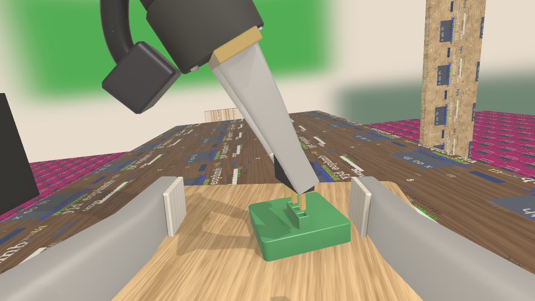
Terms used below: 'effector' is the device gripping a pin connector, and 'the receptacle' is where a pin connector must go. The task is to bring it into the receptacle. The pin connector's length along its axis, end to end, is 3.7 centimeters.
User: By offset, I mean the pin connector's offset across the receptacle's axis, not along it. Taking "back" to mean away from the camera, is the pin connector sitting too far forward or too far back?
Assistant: too far forward

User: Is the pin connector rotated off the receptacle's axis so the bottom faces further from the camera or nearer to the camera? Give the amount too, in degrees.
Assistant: 2° further

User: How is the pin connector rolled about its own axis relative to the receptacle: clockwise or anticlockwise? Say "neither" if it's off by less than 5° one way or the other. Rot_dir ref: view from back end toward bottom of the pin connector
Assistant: Anticlockwise

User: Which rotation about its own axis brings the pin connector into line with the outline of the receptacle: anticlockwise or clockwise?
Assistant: Clockwise

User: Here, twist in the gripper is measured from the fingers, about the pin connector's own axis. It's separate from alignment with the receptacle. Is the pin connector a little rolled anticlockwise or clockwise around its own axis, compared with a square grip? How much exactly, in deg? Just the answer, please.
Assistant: 11° anticlockwise
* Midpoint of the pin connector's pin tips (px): (294, 202)
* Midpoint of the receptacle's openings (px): (297, 208)
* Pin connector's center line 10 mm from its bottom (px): (293, 190)
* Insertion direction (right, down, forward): [0.10, 0.96, 0.25]
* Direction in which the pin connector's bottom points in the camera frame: [0.08, 0.95, 0.29]
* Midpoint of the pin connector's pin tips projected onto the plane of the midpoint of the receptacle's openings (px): (296, 222)
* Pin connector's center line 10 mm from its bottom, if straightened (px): (293, 190)
